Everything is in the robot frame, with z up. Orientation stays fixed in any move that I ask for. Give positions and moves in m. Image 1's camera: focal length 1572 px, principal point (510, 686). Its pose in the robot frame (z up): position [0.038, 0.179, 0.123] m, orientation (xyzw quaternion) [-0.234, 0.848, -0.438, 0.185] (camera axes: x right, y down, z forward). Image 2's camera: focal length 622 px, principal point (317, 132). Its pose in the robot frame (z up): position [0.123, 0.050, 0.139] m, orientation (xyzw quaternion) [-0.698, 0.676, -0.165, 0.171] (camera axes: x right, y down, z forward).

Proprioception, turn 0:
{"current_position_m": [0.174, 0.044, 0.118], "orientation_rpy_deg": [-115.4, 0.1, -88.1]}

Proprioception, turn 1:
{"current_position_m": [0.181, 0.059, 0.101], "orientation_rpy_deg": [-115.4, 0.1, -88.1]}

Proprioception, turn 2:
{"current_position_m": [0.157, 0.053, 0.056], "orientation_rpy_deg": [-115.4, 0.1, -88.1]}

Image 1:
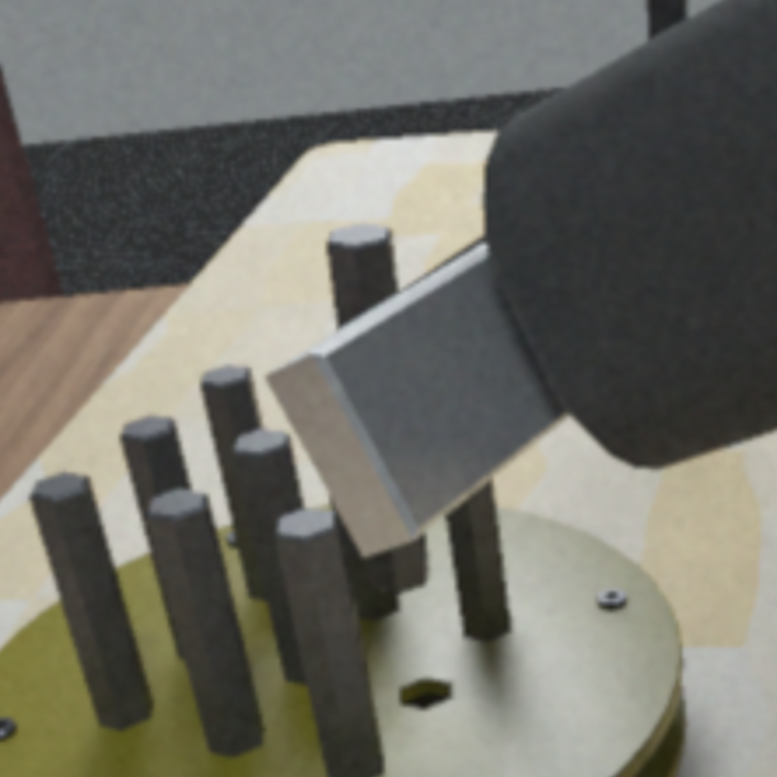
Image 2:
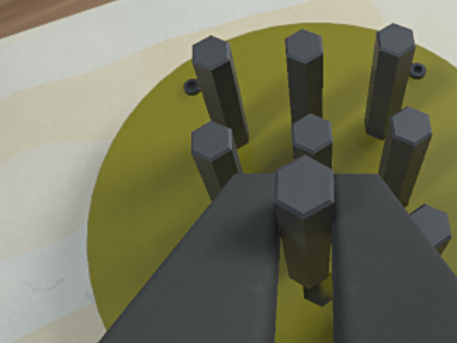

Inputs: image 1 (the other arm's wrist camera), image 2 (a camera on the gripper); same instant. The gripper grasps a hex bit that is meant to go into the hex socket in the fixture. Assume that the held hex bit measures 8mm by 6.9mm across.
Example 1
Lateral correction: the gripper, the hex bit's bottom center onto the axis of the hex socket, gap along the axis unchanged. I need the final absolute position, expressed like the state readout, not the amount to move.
[0.158, 0.051, 0.056]
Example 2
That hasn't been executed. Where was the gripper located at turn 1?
[0.181, 0.059, 0.101]
